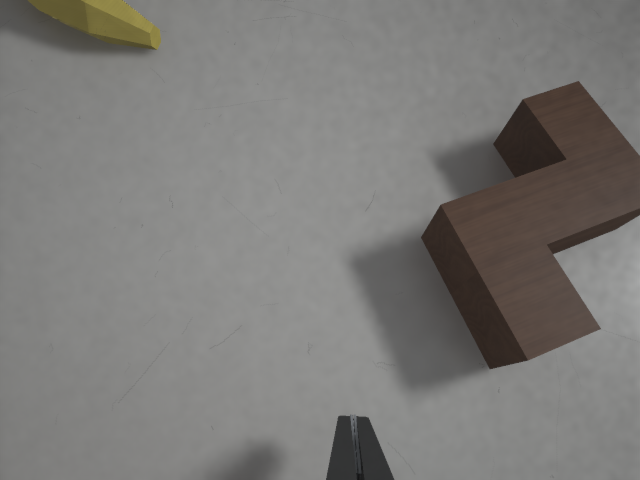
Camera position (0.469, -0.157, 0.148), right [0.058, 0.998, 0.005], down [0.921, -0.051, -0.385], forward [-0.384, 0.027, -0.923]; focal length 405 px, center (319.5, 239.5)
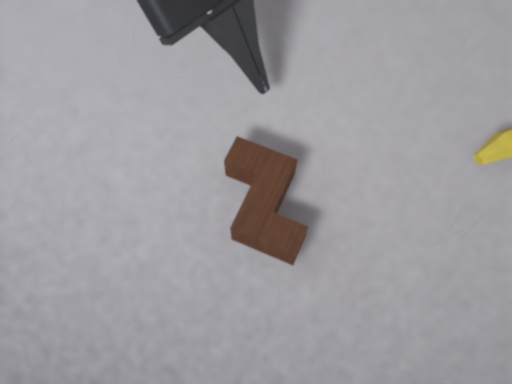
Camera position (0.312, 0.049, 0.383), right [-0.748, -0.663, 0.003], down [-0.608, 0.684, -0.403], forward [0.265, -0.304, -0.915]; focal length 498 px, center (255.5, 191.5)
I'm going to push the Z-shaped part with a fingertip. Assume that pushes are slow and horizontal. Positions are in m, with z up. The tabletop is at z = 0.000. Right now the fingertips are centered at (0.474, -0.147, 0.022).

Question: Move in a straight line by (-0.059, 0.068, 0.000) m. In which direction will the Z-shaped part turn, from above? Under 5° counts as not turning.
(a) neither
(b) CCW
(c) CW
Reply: a

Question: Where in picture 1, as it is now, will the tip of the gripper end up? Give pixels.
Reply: (534, 223)
